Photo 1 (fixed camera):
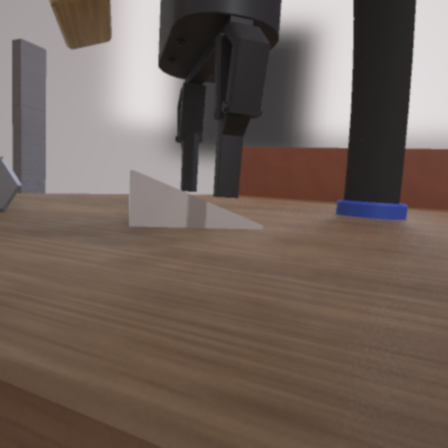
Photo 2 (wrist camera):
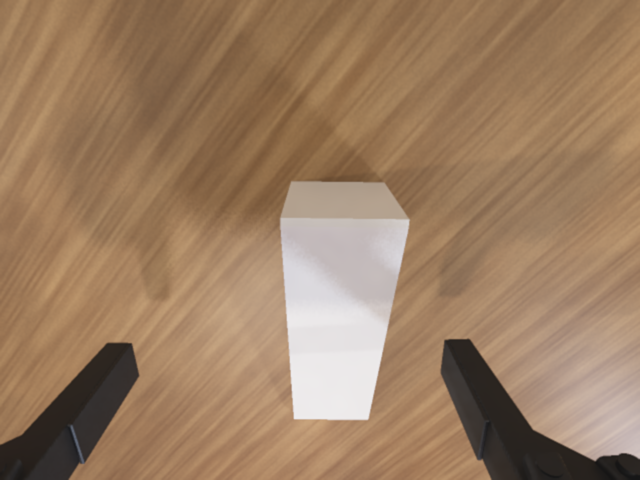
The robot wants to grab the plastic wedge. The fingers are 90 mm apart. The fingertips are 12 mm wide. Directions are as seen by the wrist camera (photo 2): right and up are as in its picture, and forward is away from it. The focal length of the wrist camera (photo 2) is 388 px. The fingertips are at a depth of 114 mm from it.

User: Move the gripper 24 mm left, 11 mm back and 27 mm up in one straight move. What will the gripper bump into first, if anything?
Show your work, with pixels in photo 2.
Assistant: Path of the gripper's tip: (288, 357) to (197, 268)
Height above the table: 23 mm to 23 mm
After 27 mm, a finger hits the plastic wedge at (395, 285).
Answer: The plastic wedge

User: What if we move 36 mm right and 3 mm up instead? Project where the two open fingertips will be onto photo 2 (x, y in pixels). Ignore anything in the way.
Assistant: (258, 350) and (565, 347)
